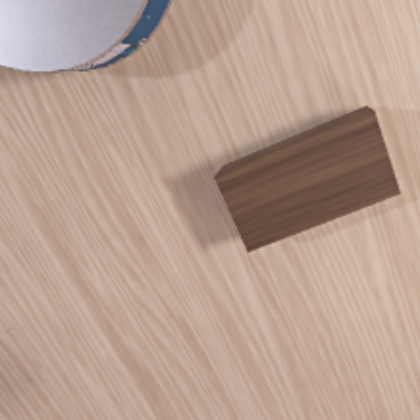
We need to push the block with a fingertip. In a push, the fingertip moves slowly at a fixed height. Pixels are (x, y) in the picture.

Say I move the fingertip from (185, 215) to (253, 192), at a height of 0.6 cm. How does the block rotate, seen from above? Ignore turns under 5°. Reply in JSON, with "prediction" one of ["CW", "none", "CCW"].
{"prediction": "none"}

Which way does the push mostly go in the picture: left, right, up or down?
right
